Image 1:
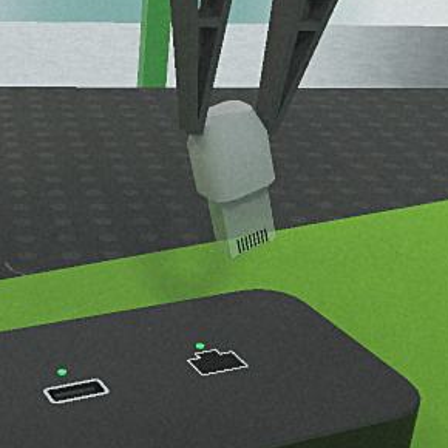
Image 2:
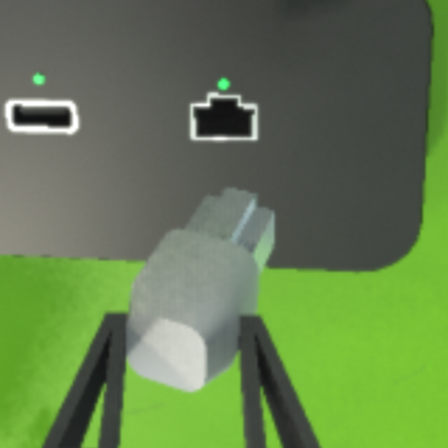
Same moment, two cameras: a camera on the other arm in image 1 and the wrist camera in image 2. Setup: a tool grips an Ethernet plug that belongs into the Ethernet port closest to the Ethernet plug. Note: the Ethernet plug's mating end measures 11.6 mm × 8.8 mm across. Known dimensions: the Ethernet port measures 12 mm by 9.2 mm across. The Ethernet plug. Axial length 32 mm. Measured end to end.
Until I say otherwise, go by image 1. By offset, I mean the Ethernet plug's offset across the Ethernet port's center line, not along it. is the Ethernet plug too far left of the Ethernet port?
no
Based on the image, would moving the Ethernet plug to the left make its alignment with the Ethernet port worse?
No
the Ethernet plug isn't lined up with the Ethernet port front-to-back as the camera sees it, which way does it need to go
forward, toward the camera
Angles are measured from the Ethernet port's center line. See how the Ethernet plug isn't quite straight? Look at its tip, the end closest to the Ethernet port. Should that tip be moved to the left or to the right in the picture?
Left
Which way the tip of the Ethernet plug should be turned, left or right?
It should be turned to the left.
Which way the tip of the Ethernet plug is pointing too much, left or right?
It points too much to the right.
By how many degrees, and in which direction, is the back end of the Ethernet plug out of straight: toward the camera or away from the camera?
7.1°, toward the camera
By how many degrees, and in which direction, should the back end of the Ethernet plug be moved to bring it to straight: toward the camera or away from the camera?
7.1°, away from the camera
